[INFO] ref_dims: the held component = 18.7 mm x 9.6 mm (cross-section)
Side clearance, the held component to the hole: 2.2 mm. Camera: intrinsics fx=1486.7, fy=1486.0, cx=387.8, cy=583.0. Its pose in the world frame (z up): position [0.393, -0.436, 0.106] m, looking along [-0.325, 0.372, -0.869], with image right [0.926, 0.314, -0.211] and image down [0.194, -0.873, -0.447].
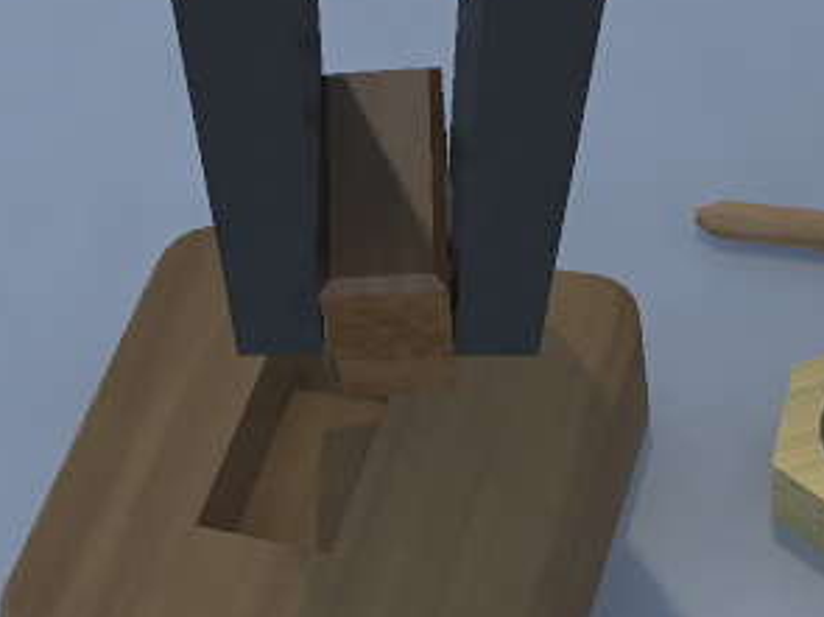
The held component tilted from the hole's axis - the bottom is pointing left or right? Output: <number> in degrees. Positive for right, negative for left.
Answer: -3
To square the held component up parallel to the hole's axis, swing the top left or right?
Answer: left
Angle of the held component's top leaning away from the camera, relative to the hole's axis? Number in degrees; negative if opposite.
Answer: -14
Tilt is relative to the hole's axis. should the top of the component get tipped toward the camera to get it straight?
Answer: no
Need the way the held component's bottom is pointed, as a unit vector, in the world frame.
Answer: [-0.19, 0.16, -0.97]
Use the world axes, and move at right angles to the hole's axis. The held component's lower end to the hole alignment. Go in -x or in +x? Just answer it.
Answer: -x
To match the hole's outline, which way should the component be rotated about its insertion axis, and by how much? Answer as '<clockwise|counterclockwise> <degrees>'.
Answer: clockwise 18
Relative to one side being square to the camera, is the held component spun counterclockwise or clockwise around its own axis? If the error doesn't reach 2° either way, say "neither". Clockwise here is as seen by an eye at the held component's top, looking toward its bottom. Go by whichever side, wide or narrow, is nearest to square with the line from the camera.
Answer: clockwise
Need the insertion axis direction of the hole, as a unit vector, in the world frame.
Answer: [0.00, 0.00, -1.00]
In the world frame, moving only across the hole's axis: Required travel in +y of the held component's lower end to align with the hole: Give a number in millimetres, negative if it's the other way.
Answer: -8
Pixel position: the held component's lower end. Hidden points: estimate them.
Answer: (399, 297)
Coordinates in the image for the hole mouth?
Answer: (303, 434)
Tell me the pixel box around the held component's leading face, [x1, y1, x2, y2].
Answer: [355, 209, 445, 388]
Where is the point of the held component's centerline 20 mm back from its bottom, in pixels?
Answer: (381, 179)
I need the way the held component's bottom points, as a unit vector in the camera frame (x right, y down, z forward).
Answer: [0.08, 0.26, 0.96]
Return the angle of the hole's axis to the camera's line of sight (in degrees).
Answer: 36°
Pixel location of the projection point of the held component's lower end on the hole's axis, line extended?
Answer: (265, 358)
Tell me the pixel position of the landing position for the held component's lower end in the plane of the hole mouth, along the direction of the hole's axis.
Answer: (426, 378)
